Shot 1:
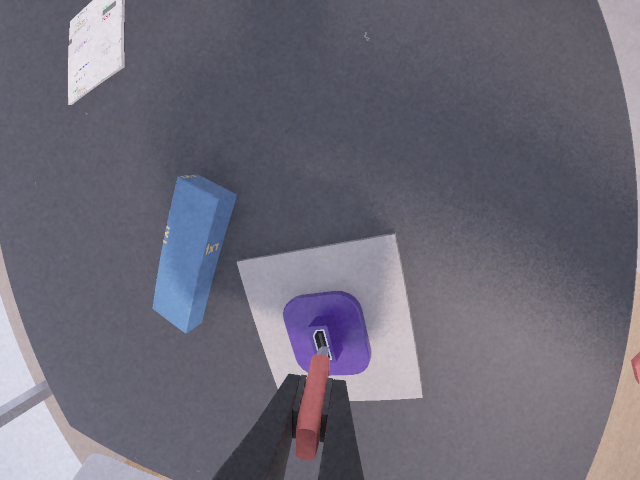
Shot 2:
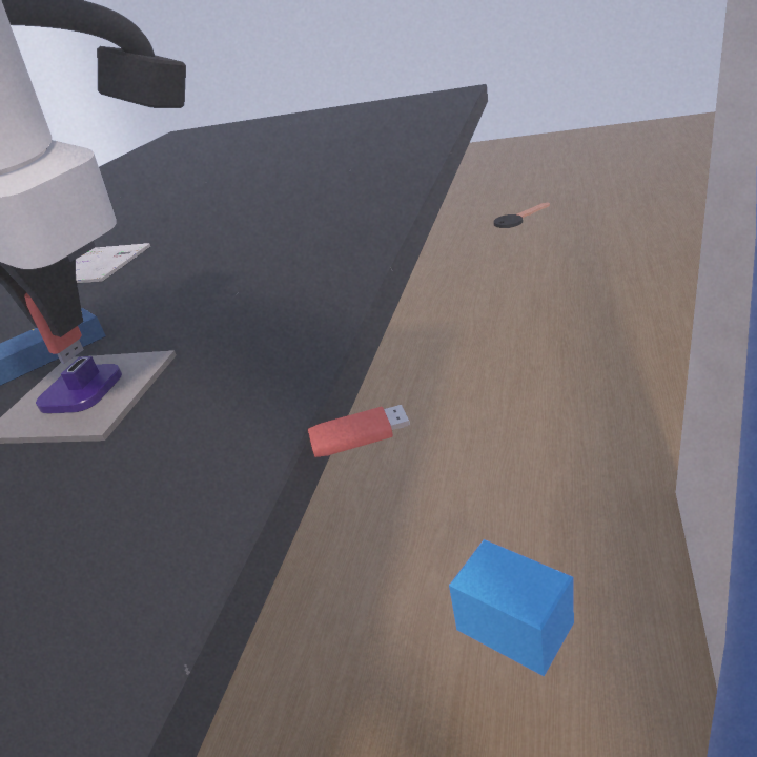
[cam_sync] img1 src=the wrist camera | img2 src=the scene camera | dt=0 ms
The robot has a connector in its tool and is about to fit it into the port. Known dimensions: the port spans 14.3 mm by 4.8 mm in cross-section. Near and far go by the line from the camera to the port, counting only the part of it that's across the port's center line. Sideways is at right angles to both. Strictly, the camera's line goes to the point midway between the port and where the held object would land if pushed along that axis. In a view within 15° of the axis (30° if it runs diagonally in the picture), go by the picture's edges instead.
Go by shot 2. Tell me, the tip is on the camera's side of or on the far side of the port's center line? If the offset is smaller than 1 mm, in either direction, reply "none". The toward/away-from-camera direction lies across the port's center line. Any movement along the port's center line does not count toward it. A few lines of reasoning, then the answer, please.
Shot 2: tip at [71, 355], port at [76, 365]
Shot 1: tip at [322, 359], port at [321, 345]
Let g be the gap along the axis, d the offset away from shot 2's camera, and s the offset to the right in shot 2
s ≈ -0.1 mm
In shot 2 it looks 5.8 mm out along the axis: 0.92 g + 0.39 d = 5.8
In shot 1 it looks 3.4 mm across the axis (right is positive): -1.0 d + 0.07 s = 3.4
Solving: g = 7.7 mm, d = -3.4 mm
Answer: Camera's side

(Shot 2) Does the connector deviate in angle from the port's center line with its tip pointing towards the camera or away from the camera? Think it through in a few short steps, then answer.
Tip at [71, 355]
10 mm back along its center line: [65, 342]
If it were straight, that would be at [63, 340]
The difference has a component of 1.4 px towards the camera
At about 0.64 px/mm, that's 1.4 / 0.64 = 2.2 mm
Its tail end leans asin(2.2 / 10) = 13° that way, so its tip points away from the camera
Answer: Away

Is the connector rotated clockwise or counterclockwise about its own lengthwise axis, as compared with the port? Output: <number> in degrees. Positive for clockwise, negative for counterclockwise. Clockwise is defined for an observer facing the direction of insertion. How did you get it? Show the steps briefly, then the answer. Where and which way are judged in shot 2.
Across its tip, its midline runs from [61, 363] to [81, 349]
Matched to the port, that would run from [65, 363] to [77, 348]
So it's rolled about 19° clockwise
Answer: +19
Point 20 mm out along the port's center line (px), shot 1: [305, 369]
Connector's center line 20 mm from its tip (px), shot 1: [316, 391]
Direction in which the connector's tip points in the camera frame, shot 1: [0.10, -0.31, 0.95]
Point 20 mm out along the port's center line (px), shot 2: [61, 335]
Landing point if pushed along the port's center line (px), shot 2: [77, 367]
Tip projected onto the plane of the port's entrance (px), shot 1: [328, 349]
